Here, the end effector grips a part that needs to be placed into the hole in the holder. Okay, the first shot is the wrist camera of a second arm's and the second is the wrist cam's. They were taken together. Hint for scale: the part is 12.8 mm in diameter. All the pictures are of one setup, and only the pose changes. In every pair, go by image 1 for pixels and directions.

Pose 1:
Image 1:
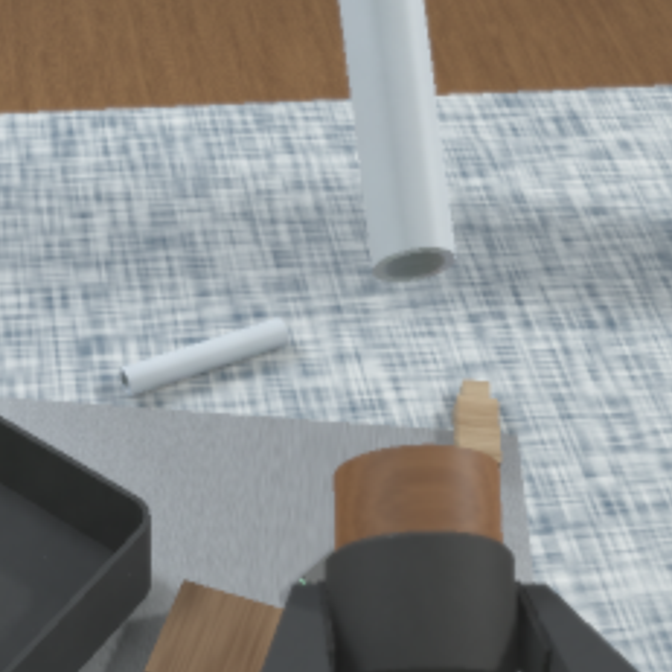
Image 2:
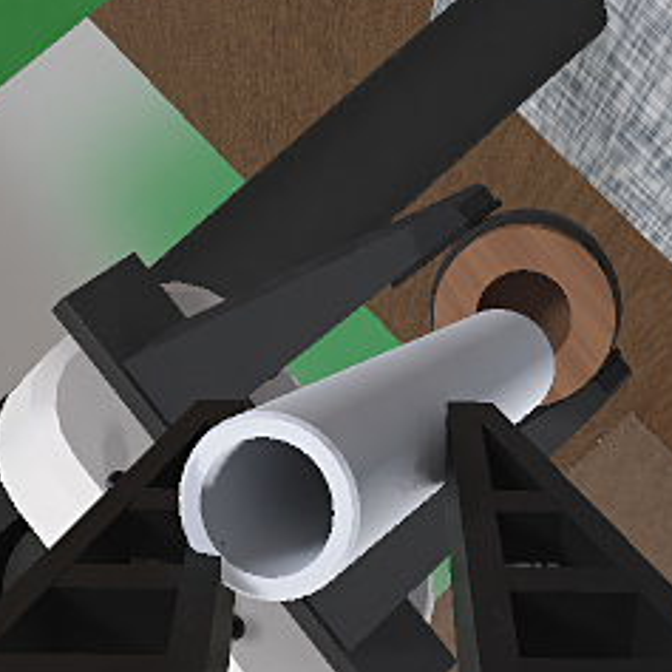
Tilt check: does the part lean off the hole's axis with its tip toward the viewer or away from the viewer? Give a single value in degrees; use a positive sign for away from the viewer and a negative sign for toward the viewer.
8
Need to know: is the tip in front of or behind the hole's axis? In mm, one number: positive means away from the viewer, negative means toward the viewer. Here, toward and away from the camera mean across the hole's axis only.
-3.0
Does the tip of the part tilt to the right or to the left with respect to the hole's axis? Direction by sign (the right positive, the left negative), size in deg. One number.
5
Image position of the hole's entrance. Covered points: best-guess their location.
[415, 474]

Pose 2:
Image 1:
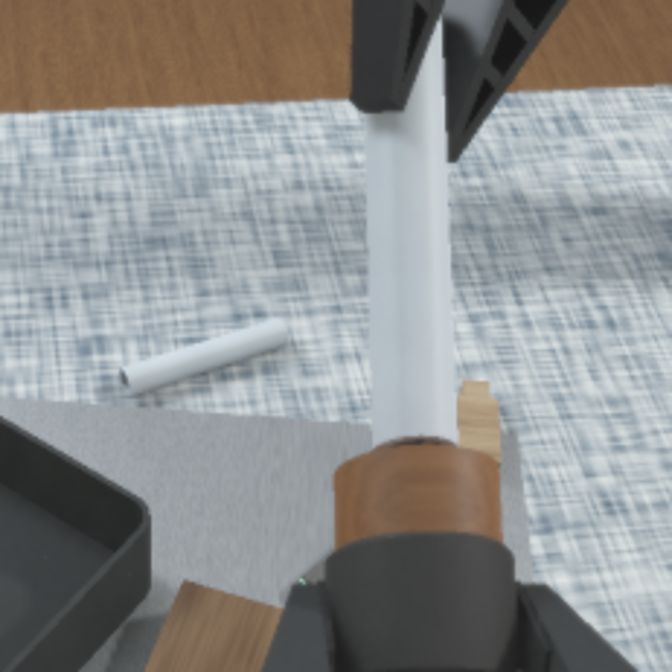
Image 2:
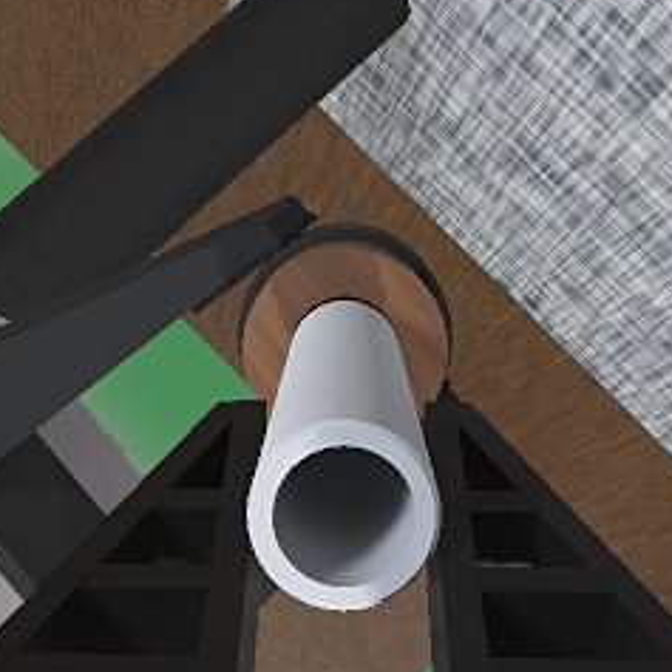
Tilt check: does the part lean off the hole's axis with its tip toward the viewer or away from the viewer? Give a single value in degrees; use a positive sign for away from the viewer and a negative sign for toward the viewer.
0
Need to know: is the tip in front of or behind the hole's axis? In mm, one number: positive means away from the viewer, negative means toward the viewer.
0.0
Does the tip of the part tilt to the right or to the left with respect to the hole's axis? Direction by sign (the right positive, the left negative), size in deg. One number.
0
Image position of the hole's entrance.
[415, 474]

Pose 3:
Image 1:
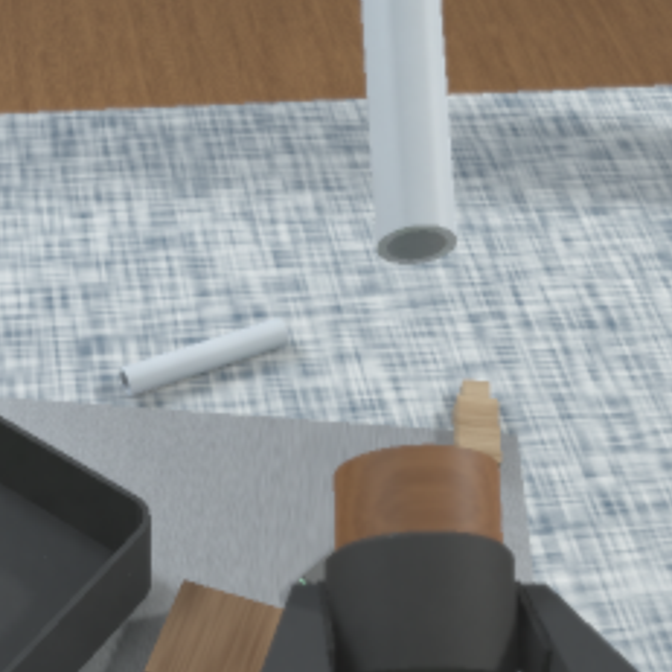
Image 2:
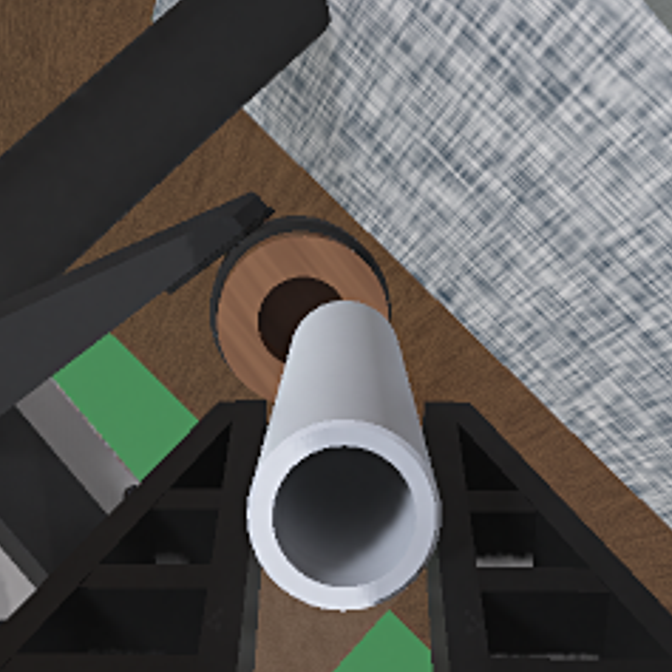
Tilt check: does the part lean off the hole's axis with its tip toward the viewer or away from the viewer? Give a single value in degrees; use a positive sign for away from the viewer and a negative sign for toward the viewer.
3
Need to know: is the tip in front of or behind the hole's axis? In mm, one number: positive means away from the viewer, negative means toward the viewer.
3.5
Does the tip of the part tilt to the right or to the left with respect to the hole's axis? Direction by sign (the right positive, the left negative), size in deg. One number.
2
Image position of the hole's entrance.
[415, 474]

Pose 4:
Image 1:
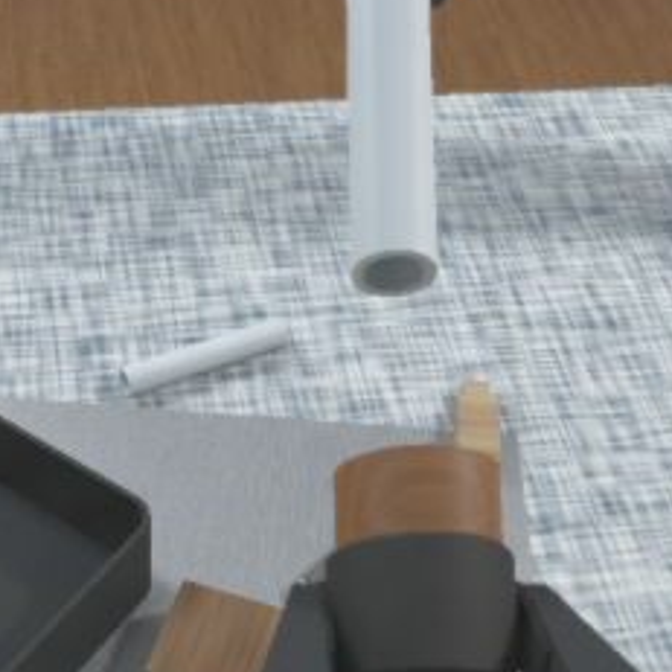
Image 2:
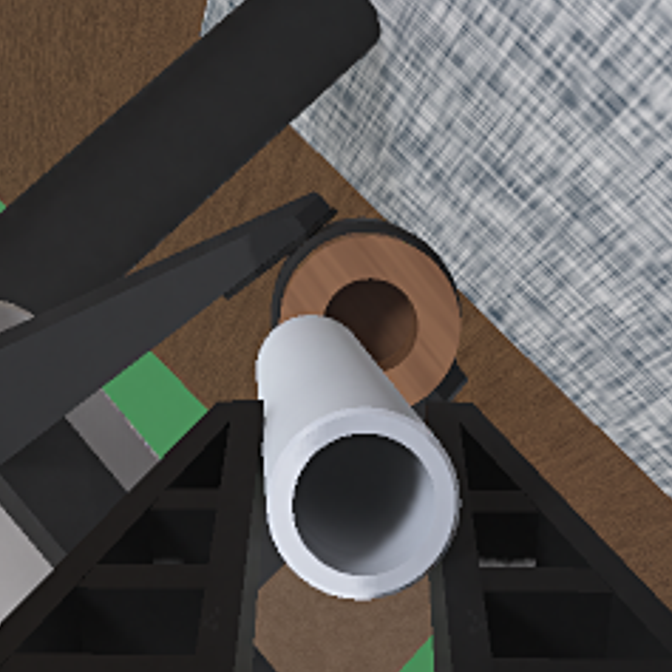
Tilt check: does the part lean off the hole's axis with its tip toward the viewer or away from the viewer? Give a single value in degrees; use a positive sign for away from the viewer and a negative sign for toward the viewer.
-2
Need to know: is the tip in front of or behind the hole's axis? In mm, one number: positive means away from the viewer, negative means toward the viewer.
-8.2
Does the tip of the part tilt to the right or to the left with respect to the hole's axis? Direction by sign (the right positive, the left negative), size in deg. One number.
0
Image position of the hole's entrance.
[415, 474]

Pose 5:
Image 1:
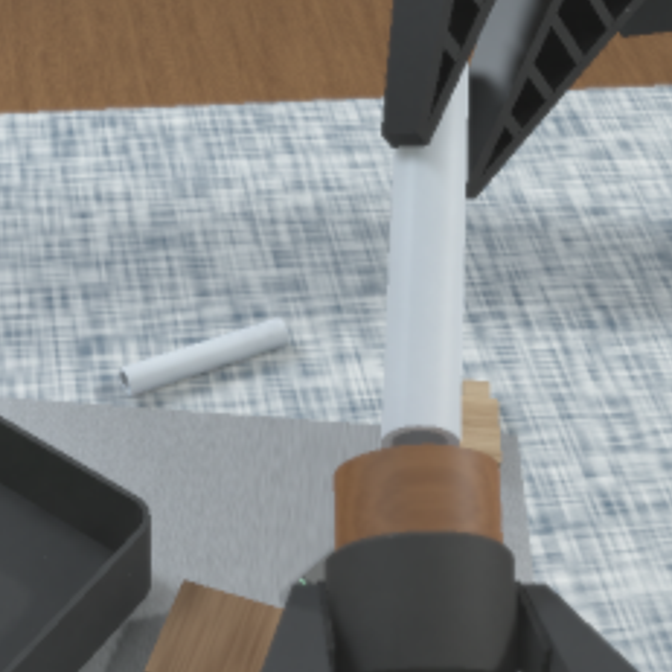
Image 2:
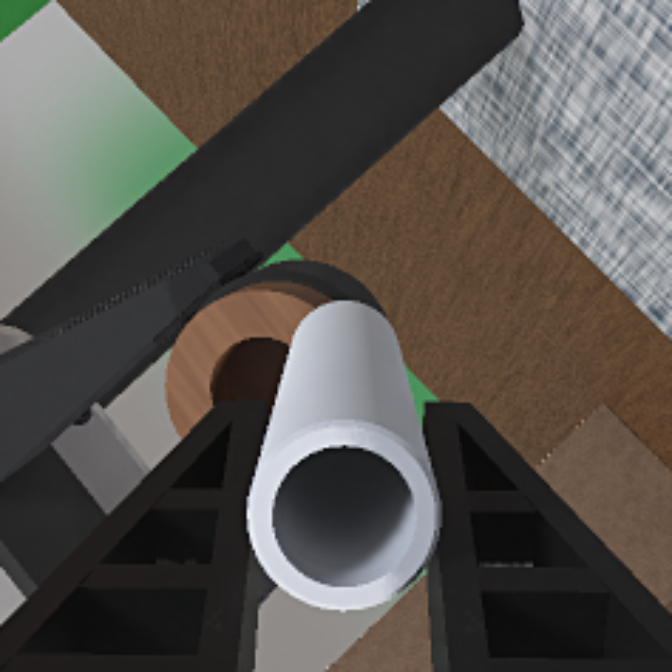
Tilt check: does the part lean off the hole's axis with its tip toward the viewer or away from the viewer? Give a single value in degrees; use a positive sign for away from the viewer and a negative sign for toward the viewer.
-6
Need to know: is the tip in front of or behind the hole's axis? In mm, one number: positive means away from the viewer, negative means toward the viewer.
13.0
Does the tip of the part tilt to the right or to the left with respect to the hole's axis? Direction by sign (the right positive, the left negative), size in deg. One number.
-3
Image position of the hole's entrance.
[415, 474]
